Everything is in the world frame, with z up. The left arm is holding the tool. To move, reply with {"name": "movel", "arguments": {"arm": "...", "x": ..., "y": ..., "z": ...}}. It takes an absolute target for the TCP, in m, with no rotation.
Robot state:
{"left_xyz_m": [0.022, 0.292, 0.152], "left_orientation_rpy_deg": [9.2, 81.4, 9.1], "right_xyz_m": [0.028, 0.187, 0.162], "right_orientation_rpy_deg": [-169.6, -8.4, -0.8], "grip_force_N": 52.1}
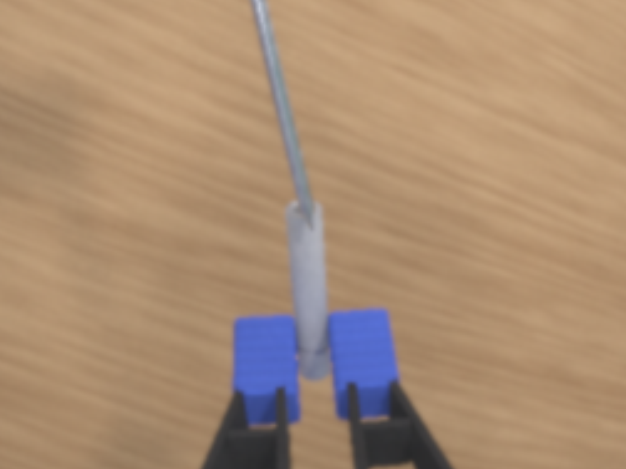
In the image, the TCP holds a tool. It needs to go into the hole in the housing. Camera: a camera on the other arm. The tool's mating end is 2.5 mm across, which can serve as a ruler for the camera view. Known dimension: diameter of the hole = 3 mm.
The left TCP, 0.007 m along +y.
{"name": "movel", "arguments": {"arm": "left", "x": 0.022, "y": 0.299, "z": 0.152}}
